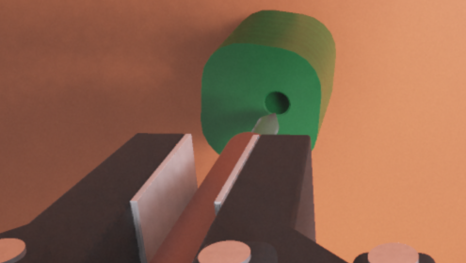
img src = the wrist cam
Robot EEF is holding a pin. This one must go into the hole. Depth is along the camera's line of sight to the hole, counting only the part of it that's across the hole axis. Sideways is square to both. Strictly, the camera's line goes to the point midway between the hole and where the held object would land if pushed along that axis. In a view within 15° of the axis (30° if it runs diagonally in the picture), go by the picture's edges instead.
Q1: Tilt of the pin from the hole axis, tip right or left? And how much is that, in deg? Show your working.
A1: Tip at (274, 114)
10 mm back along its center line: (263, 134)
If it were straight, that would be at (263, 135)
The difference has a component of 0.8 px left
At about 5.7 px/mm, that's 0.8 / 5.7 = 0.1 mm
Its rear end leans asin(0.1 / 10) = 1° that way, so its tip points right
Final answer: Right, 1 degree
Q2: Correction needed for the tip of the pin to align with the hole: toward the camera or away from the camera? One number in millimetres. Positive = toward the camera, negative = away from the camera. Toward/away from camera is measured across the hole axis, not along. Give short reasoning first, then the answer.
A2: Tip at (274, 114), hole at (276, 103)
Gap along the axis ≈ 2.7 mm
Pushed straight in, it lands at (276, 109)
Its miss has a component of 4.8 px away from the camera
Scale that way ≈ 4.67 px/mm
Offset = 4.8 / 4.67 = 1.0 mm
Final answer: 1.0
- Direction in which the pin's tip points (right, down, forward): [0.01, -0.38, 0.93]
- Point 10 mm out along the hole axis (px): (266, 123)
